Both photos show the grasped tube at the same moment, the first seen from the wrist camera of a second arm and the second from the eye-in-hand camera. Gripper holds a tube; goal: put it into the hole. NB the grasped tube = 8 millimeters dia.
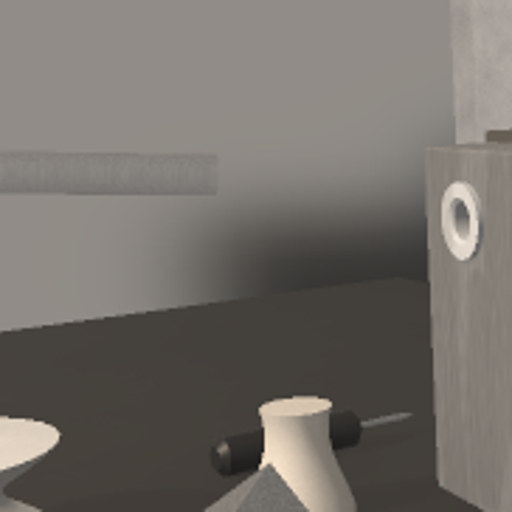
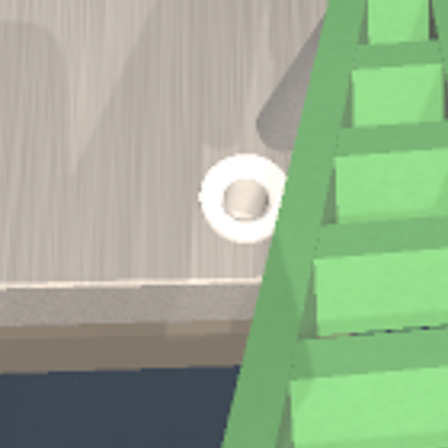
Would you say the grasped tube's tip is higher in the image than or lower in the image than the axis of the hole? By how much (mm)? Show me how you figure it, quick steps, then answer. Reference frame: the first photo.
Leading end at (215, 175), hole at (459, 221)
Gap along the axis ≈ 53.9 mm
Pushed straight in, it lands at (456, 156)
Its miss has a component of 64.3 px toward the top of the picture
Scale that way ≈ 4.64 px/mm
Offset = 64.3 / 4.64 = 13.9 mm
Answer: 13.9 mm higher
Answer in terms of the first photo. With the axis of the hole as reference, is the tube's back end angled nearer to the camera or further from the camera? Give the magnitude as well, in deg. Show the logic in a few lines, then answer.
If it were straight, the tube would be seen about 73° from end-on
It's seen about 82° from end-on
Its back end leans 82 - 73 = 9° further from the camera, so its leading end points nearer to the camera
Answer: 9 deg further
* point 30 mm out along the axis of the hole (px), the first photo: (331, 234)
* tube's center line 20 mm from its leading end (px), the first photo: (111, 173)
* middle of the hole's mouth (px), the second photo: (246, 196)
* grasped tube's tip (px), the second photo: (281, 126)
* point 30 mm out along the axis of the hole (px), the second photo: (262, 118)
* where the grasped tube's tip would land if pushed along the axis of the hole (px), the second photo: (248, 269)
